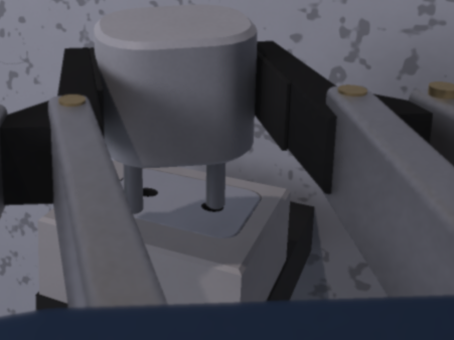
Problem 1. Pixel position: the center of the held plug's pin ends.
(174, 207)
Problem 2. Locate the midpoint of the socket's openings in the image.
(179, 199)
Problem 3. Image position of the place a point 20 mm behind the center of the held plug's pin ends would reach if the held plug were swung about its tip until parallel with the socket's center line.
(176, 126)
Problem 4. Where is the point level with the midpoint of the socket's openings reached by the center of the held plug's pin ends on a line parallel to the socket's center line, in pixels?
(173, 255)
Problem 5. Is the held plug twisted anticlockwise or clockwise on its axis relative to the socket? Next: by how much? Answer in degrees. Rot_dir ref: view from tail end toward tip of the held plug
31° anticlockwise
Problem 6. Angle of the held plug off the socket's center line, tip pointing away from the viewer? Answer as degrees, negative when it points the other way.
7
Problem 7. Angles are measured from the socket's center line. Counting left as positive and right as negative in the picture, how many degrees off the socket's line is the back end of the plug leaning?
2°
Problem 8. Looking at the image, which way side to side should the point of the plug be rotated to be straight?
Left
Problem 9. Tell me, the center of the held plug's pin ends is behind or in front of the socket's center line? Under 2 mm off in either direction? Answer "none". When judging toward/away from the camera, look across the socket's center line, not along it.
in front
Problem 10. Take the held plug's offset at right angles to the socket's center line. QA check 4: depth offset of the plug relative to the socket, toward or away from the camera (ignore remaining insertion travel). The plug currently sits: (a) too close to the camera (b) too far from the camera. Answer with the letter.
a
